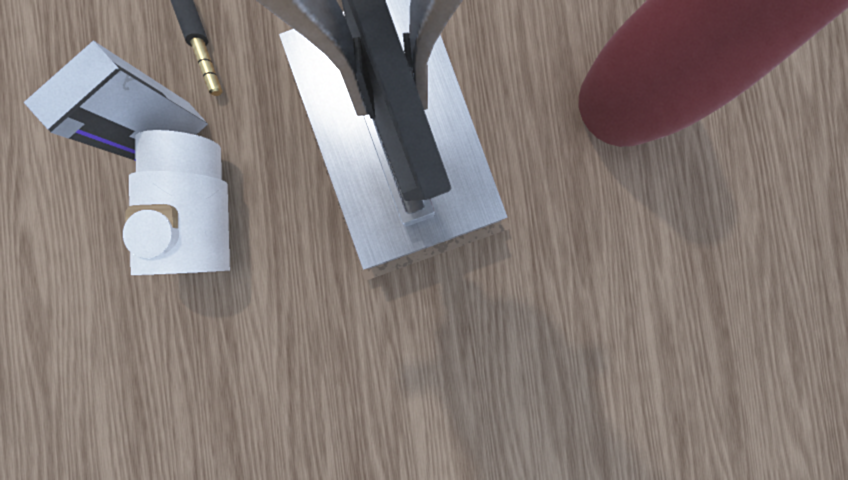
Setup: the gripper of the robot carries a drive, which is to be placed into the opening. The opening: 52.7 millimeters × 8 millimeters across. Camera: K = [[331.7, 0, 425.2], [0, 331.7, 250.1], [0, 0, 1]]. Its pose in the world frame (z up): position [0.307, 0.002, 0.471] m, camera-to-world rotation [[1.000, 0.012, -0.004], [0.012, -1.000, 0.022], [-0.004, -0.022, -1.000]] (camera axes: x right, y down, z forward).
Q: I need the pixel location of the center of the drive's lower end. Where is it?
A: [388, 134]
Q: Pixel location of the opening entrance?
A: [394, 151]
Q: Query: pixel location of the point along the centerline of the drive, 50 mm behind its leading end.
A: [393, 91]
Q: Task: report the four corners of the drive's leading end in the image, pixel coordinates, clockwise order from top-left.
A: [354, 68], [371, 62], [420, 195], [405, 201]
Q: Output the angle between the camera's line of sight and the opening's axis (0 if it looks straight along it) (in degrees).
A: 19 degrees
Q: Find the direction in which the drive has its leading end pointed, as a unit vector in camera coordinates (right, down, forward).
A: [-0.13, -0.14, 0.98]
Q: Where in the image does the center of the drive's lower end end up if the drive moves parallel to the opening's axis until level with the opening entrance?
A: [392, 145]
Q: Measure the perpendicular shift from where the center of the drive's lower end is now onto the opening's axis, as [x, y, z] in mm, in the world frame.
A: [1.1, -2.5, 0.0]
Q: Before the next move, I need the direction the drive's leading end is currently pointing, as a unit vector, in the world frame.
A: [-0.14, 0.16, -0.98]
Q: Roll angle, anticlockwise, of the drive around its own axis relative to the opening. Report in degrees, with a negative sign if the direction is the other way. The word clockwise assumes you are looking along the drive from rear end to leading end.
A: 1
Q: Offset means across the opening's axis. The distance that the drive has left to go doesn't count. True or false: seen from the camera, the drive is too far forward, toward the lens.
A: False
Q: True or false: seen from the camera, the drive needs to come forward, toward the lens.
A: True
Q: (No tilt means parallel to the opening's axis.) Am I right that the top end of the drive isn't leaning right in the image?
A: No
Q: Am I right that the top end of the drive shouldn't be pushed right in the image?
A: Yes
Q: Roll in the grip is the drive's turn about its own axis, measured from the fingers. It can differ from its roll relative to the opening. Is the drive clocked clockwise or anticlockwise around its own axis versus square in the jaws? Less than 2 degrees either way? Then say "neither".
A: anticlockwise
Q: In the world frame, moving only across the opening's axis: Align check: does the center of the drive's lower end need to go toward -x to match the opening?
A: no
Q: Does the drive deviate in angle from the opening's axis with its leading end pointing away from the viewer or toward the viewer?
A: away
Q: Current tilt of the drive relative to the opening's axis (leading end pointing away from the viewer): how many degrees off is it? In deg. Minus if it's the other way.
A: 11
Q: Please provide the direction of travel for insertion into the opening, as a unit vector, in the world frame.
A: [0.00, 0.00, -1.00]
